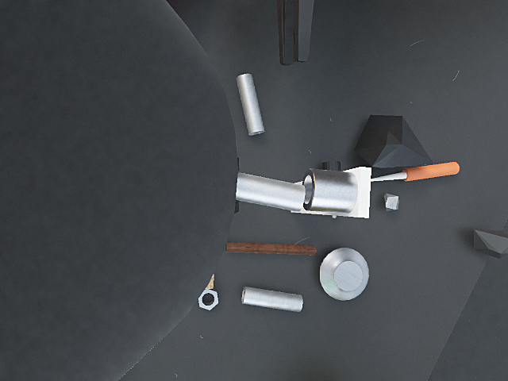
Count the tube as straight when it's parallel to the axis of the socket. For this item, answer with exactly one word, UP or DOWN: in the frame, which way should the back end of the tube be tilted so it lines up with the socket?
DOWN
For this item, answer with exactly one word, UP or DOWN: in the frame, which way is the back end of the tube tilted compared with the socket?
UP
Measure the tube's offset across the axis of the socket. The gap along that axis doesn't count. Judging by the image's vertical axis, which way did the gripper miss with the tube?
Down
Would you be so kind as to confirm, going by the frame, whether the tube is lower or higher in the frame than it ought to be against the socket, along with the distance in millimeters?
Lower, 5.2 mm
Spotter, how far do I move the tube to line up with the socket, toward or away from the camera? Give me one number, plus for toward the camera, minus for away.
-3.6 mm
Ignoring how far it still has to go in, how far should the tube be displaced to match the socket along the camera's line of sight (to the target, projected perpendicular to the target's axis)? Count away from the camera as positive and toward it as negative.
+3.6 mm
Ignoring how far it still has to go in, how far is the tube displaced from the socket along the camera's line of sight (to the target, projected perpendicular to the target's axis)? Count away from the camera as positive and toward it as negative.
-3.6 mm
